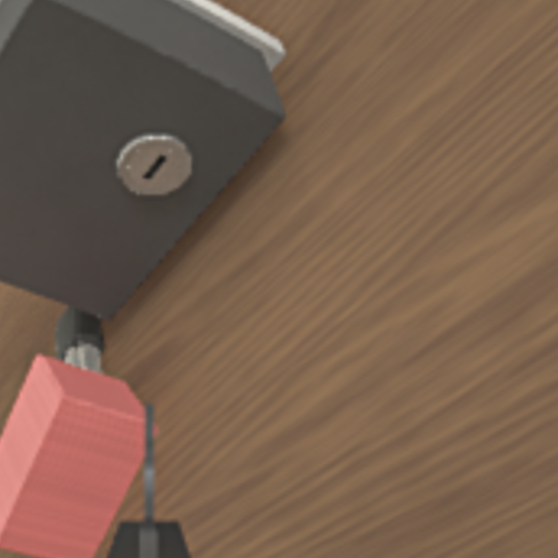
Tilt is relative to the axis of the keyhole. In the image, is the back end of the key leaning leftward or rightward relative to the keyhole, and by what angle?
Leftward, 4°

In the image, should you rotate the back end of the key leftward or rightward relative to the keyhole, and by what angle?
Rightward, 4°

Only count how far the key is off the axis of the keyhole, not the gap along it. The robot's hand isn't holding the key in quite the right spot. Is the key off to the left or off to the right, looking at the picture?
It's off to the left.

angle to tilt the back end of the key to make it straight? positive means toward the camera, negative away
-6°

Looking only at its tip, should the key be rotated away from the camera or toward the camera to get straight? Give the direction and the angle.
Toward the camera, 6°

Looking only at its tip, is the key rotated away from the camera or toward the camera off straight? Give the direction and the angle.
Away from the camera, 6°

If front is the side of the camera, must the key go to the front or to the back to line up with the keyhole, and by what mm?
To the front, 2 mm.

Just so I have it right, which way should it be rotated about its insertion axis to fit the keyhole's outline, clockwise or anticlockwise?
Clockwise

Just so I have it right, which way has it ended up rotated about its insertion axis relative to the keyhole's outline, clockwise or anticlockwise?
Anticlockwise

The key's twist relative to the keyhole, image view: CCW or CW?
CCW
